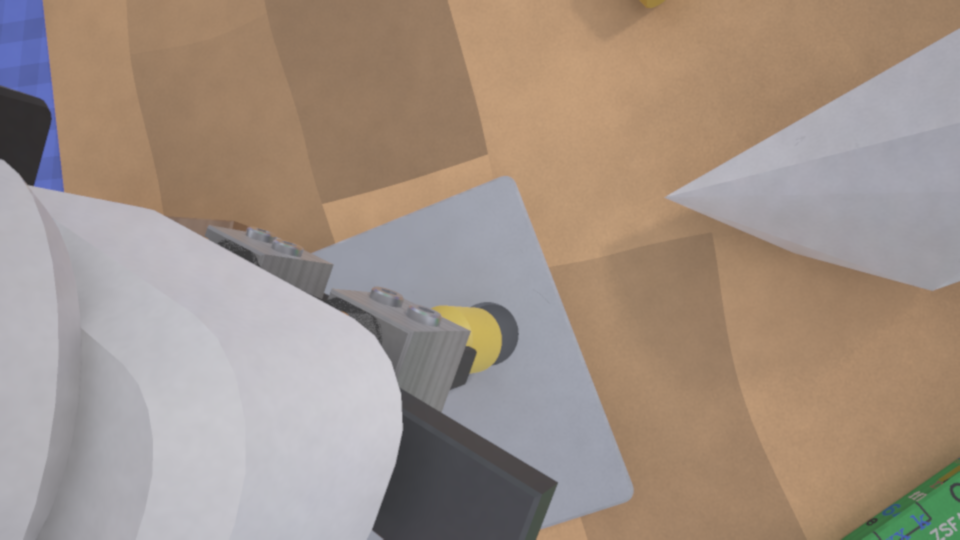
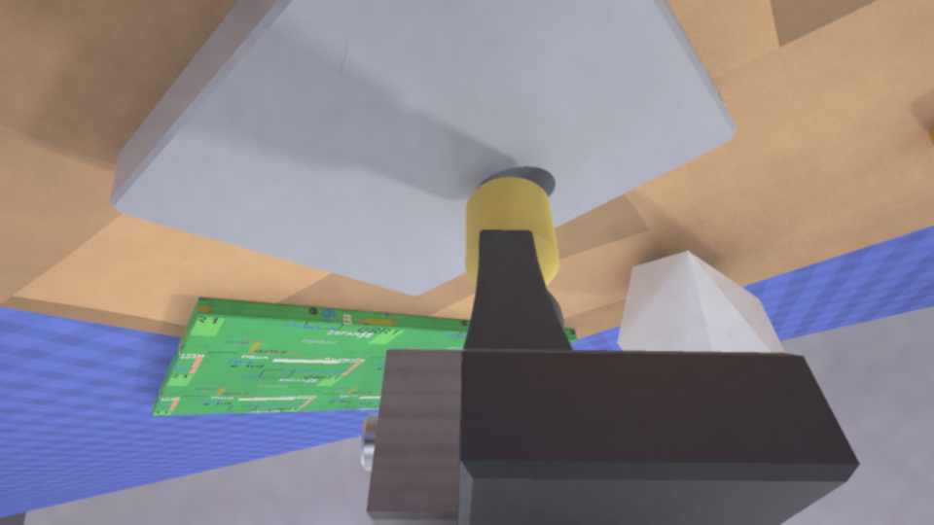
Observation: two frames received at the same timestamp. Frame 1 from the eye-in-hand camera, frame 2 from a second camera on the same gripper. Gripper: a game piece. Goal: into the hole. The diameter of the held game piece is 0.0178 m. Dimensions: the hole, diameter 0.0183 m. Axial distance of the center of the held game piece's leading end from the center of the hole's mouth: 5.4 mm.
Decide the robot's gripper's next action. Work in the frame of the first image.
Tilt the game piece's rear end 18.7 degrees right, pivoting on its leading end. Move the game piece 3 mm right and 2 mm up in the image. Then push it straight in.
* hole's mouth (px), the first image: (486, 333)
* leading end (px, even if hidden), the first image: (473, 339)
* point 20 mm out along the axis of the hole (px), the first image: (474, 331)
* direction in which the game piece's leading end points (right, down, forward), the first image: [0.48, 0.10, 0.87]
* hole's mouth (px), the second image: (514, 192)
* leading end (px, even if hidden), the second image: (507, 209)
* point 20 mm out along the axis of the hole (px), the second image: (533, 273)
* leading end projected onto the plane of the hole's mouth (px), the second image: (503, 188)
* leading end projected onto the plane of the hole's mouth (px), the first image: (477, 340)
